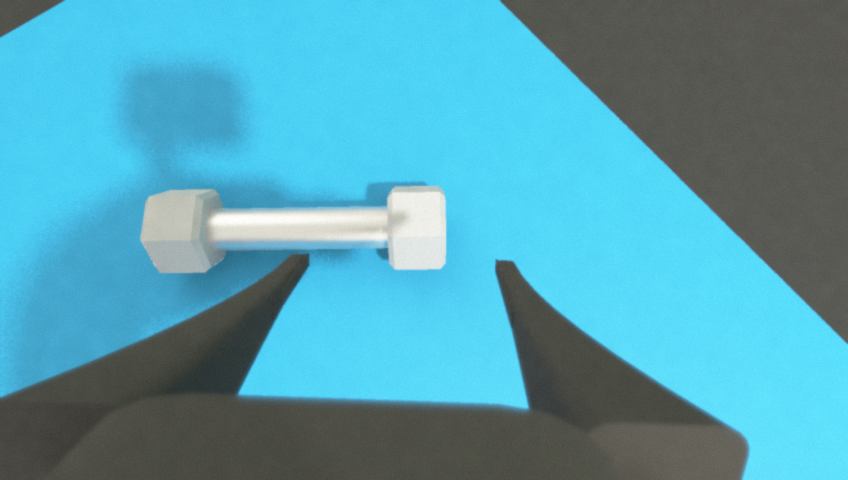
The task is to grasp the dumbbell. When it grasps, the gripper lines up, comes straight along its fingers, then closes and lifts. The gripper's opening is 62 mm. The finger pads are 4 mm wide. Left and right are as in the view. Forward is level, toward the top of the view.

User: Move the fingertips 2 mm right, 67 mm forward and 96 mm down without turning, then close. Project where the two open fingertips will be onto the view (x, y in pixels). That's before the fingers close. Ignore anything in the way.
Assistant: (360, 183) and (472, 187)

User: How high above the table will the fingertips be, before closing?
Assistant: 38 mm

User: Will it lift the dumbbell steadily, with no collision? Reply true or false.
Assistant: false

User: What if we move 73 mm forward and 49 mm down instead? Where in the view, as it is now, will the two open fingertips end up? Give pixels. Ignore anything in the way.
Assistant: (342, 133) and (475, 137)

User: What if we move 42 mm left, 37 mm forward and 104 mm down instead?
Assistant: (280, 239) and (392, 243)

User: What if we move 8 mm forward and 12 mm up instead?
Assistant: (302, 224) and (499, 230)
